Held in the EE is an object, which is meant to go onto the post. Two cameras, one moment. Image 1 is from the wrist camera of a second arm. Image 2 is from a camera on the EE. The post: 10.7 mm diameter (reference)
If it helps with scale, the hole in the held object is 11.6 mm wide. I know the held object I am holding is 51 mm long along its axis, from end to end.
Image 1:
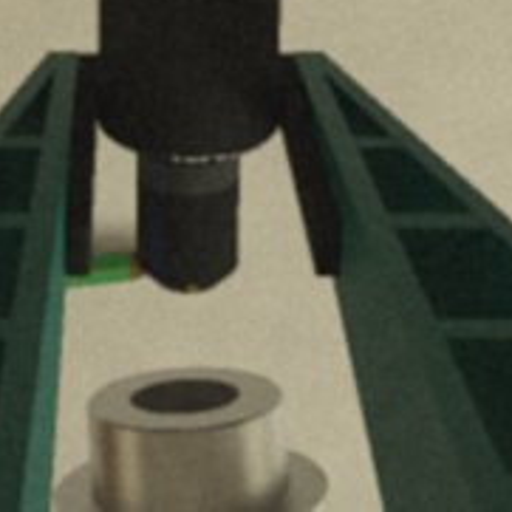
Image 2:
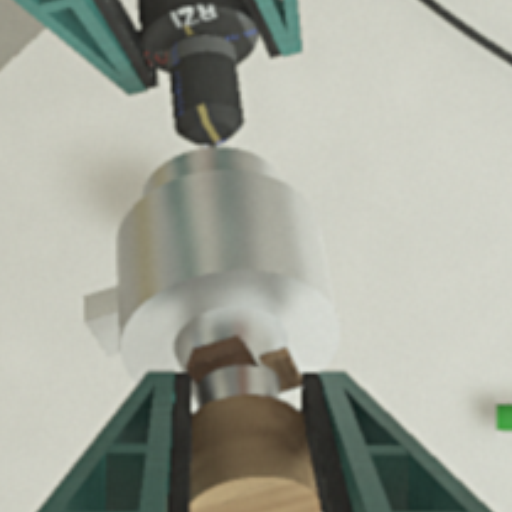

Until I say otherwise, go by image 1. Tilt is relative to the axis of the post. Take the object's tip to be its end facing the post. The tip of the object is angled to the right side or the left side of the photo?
It is angled to the left side.
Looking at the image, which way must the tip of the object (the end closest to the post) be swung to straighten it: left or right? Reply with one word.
right
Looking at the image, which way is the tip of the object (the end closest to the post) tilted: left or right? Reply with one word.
left
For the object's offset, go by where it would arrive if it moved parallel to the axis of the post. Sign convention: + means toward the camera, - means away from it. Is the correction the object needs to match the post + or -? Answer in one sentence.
The correction is -.
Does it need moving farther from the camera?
Yes.
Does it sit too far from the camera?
No.
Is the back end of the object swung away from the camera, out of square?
No
